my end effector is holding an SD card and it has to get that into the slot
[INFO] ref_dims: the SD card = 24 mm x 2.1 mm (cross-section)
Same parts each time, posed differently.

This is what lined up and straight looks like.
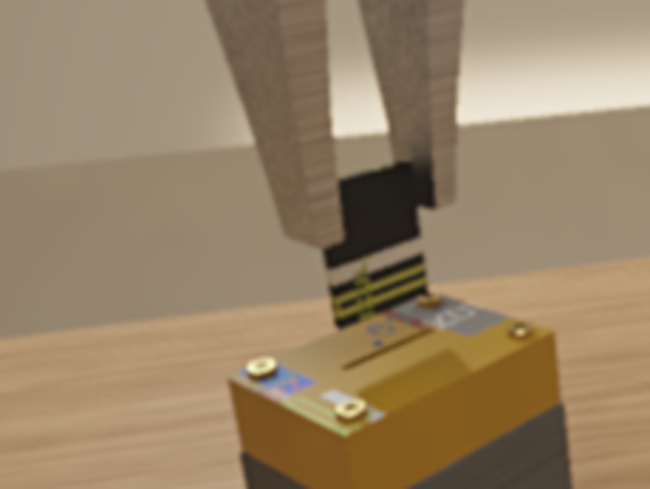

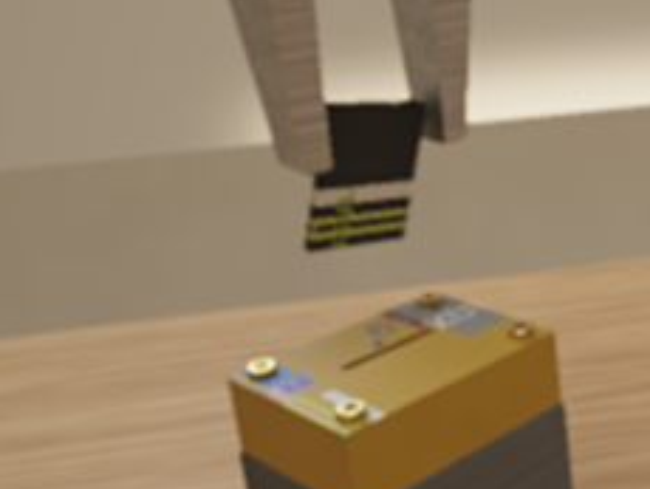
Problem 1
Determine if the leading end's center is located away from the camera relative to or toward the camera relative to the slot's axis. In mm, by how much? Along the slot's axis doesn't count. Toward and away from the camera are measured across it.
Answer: Toward, 3.2 mm
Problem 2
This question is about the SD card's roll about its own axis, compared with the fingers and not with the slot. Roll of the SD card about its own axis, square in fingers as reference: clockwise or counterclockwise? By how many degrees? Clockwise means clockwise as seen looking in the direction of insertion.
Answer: Counterclockwise, 7°
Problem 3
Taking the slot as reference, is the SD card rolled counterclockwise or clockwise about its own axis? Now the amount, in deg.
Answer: 0°
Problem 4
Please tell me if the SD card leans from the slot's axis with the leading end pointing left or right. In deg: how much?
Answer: Left, 16°
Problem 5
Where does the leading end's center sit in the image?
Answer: (355, 244)

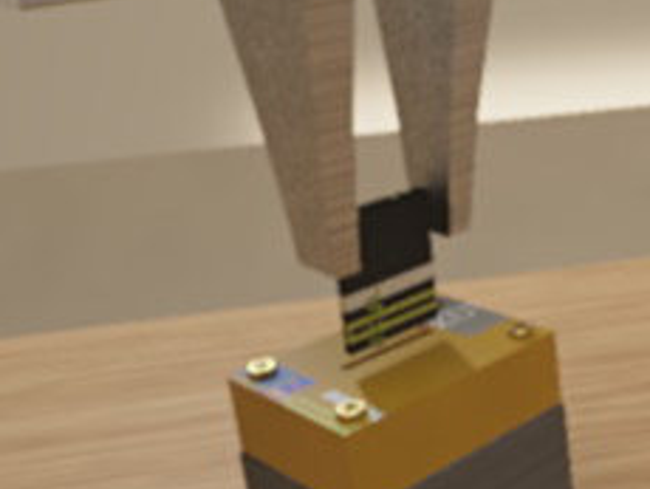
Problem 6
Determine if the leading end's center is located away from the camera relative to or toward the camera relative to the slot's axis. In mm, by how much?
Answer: Toward, 2.3 mm
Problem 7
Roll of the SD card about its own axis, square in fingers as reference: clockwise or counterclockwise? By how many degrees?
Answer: 0°
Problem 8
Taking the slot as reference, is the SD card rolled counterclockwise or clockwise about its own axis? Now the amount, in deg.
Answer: Counterclockwise, 1°
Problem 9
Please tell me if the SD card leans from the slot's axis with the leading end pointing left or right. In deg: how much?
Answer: Left, 2°
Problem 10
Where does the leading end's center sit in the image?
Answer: (393, 335)

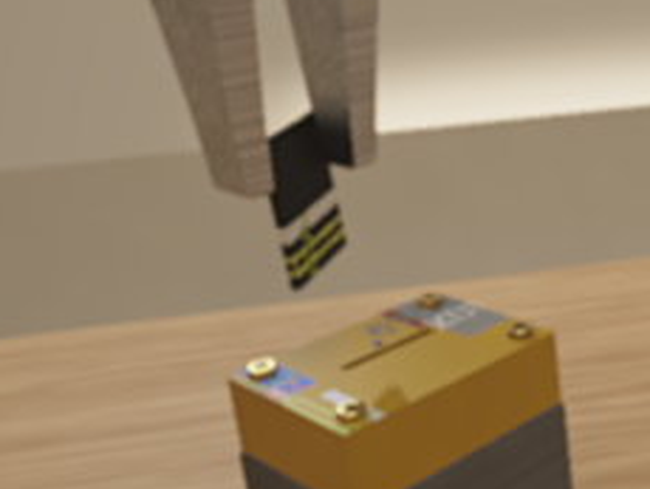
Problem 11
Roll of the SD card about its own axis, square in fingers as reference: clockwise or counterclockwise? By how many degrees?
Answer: Counterclockwise, 32°
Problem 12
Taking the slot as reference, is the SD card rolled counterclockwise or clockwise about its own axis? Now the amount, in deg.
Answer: Counterclockwise, 32°
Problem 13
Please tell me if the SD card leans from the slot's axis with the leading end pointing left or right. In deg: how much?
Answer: Right, 3°
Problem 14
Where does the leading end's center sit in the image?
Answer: (320, 266)

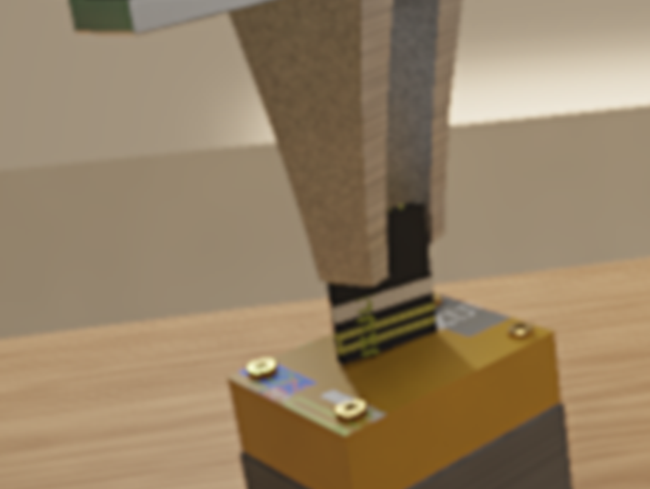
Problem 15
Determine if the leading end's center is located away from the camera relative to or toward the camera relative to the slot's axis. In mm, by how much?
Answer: 0.0 mm
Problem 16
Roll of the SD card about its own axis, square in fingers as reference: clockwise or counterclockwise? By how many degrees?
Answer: Clockwise, 31°
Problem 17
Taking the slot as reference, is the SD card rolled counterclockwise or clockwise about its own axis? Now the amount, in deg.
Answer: Clockwise, 9°
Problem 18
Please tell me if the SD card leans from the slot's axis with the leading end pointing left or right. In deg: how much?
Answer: Left, 1°
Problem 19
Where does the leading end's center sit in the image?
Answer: (389, 347)

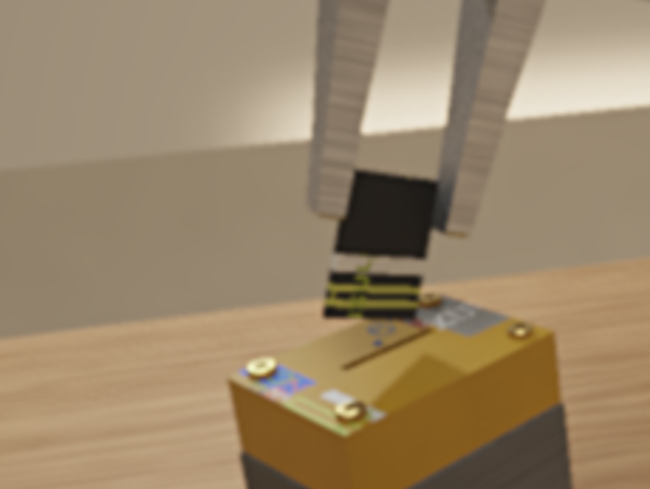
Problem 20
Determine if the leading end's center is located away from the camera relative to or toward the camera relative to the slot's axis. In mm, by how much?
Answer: Toward, 5.1 mm
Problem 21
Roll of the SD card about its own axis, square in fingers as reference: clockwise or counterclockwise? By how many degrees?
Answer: Counterclockwise, 25°
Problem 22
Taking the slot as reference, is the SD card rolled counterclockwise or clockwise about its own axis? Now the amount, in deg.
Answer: Counterclockwise, 2°
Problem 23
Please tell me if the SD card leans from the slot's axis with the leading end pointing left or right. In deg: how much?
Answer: Left, 18°
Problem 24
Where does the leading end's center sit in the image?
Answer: (370, 319)
